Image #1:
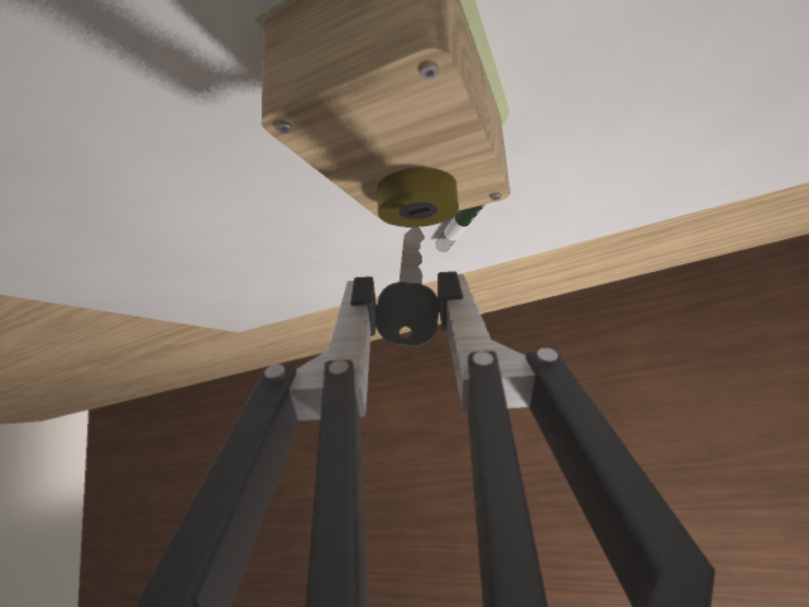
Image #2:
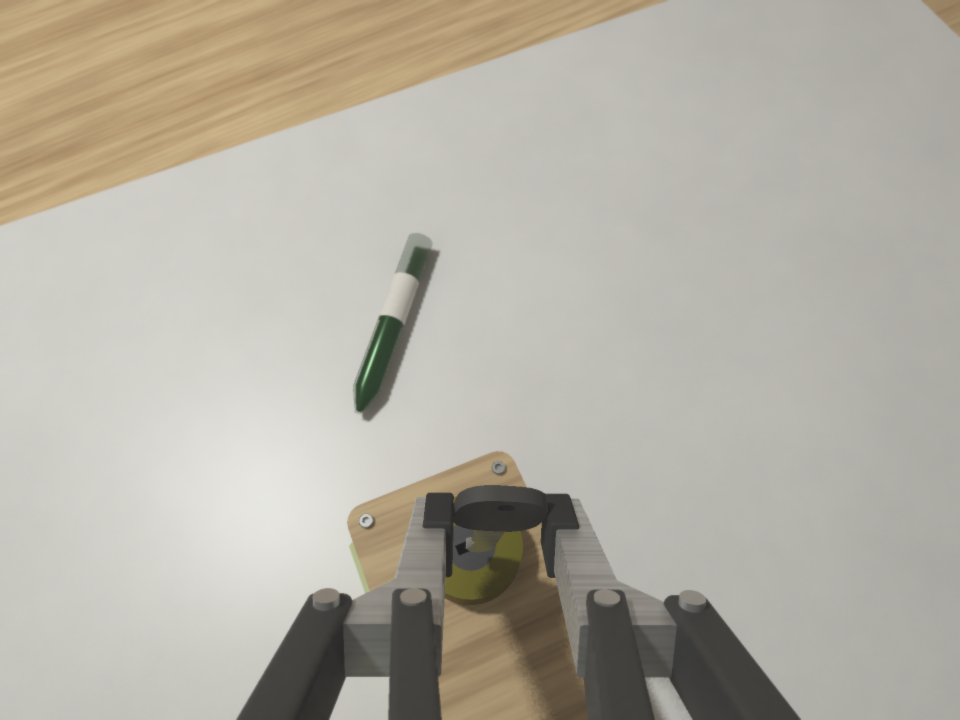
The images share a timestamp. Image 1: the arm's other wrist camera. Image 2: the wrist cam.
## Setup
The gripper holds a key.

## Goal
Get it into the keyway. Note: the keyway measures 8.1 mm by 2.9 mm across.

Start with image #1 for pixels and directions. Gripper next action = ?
Swing the key's tail end 9° right and 3° closer to the camera, pivoting on its tip. Roll it 23° counterclockwise, as seen from its tail end. Shift the key 1.1 mm right and 2.4 mm farther from the camera. Then guide it straight in.
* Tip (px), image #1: [416, 228]
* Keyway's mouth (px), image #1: [418, 211]
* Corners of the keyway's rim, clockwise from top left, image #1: [406, 212], [427, 206], [430, 210], [409, 215]
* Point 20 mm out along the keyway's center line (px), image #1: [422, 265]
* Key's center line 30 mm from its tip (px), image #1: [407, 315]
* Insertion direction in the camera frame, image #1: [-0.06, -0.97, 0.22]
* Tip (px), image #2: [475, 547]
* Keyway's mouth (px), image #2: [470, 545]
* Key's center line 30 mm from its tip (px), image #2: [500, 509]
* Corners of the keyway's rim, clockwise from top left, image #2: [454, 545], [482, 534], [486, 544], [458, 555]
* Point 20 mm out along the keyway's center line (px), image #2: [472, 525]
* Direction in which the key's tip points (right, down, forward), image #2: [-0.19, 0.51, 0.84]
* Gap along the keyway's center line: 7.5 mm
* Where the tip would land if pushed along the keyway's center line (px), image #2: [474, 553]
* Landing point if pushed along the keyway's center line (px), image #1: [414, 208]
